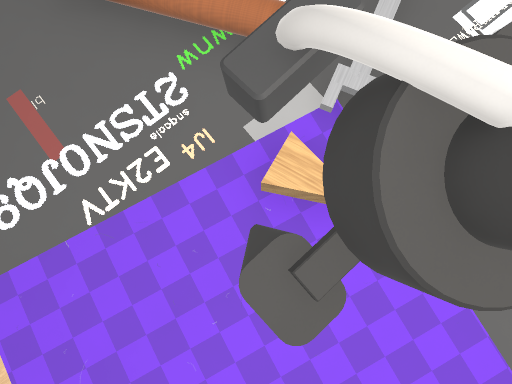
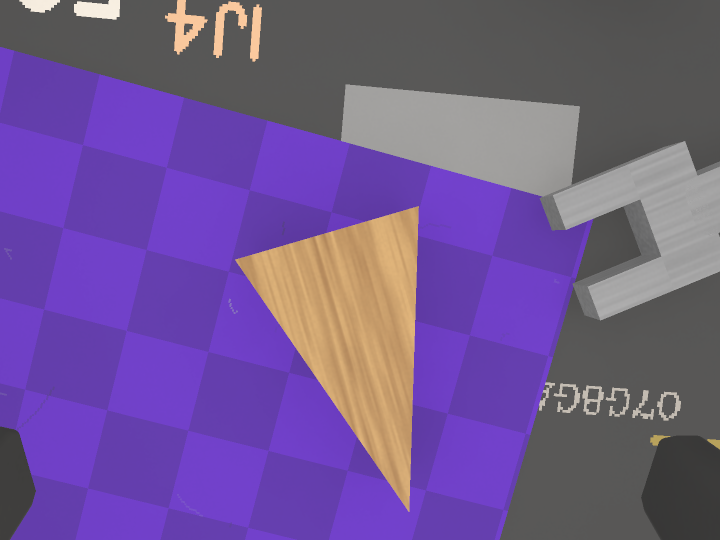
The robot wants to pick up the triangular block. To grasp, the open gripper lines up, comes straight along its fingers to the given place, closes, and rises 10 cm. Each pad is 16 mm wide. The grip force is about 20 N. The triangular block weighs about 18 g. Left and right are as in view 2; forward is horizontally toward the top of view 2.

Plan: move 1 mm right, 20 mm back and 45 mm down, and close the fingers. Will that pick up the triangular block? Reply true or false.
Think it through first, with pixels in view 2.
Open fingertips: (148, 463) and (547, 467)
Their height above the table: 11 mm
Way in: clear.
The fingers overlap it by 12 mm from their tips.
Width at the pads: 6 mm
Once gripped, the pads press on it about 20° from head-on.
Weight: about 18 g
Center of mass: (354, 320)
The pads can hold that.
Answer: true
